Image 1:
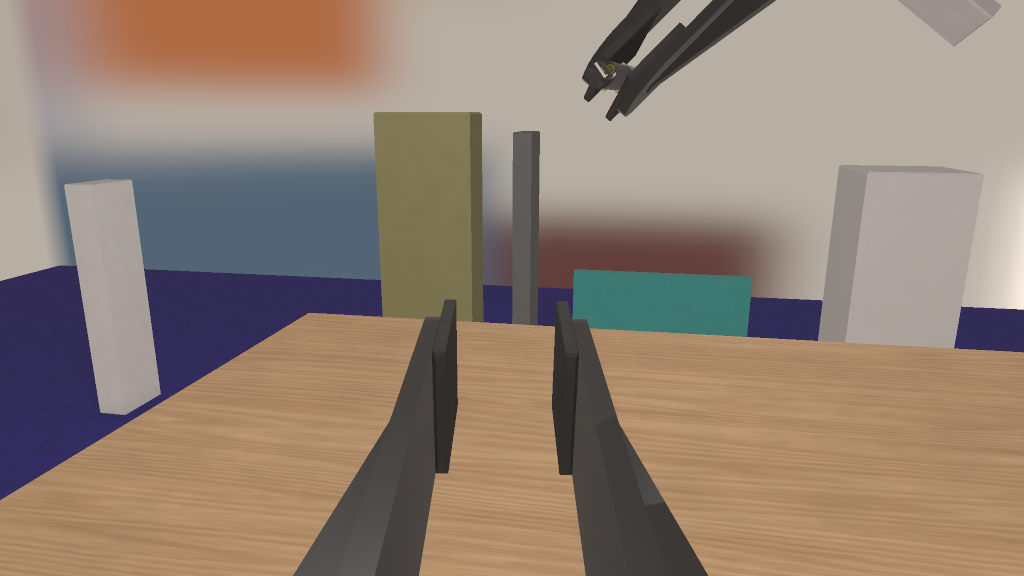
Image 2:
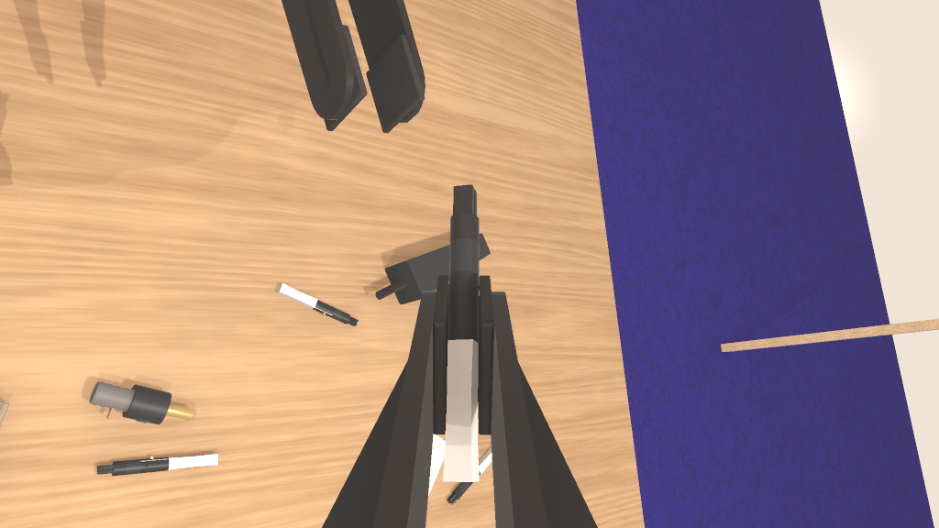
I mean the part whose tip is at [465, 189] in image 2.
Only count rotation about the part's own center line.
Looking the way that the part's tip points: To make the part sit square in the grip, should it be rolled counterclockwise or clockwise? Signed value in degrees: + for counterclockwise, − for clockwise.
-14
